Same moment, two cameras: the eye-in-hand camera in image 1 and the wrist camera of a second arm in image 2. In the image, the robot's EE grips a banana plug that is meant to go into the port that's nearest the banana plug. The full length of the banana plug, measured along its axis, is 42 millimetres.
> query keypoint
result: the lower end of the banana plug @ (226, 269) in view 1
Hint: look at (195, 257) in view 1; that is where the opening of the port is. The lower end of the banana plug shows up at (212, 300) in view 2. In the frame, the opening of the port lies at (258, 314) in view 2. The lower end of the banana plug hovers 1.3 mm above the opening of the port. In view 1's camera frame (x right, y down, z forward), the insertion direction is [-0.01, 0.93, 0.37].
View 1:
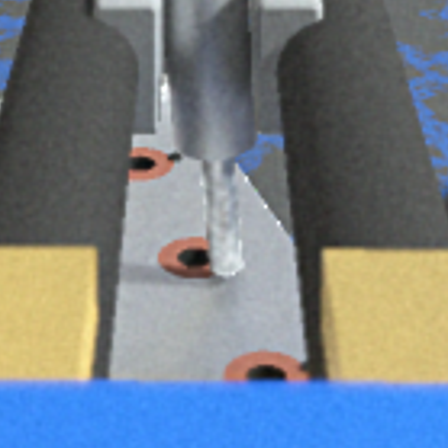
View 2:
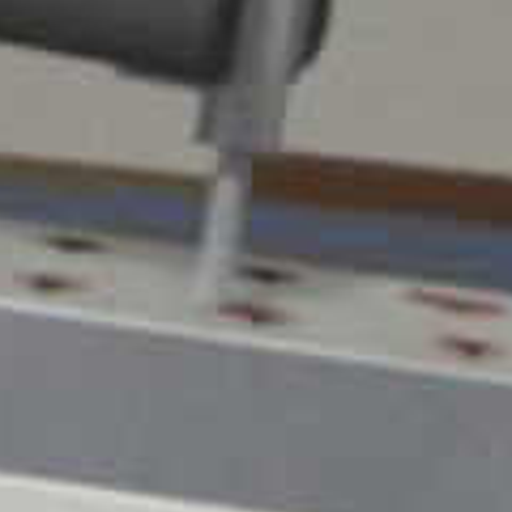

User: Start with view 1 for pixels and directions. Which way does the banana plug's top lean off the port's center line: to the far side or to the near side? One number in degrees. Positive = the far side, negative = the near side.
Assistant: -1
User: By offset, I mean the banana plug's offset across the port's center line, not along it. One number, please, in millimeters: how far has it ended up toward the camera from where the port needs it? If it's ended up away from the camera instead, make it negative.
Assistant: +4.6 mm
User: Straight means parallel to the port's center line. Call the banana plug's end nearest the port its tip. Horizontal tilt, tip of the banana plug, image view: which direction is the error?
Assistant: Right
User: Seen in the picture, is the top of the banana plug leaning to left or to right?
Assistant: left
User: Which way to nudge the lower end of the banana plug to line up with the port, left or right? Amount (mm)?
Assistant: Left, 3.8 mm
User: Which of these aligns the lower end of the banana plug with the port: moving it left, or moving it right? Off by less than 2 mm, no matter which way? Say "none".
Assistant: Left
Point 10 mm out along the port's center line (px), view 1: (195, 187)
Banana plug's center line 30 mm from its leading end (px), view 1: (207, 46)
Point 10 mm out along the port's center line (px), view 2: (271, 231)
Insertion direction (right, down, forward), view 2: [-0.14, 0.95, 0.28]
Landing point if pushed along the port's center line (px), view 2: (210, 311)
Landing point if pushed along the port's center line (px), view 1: (226, 279)
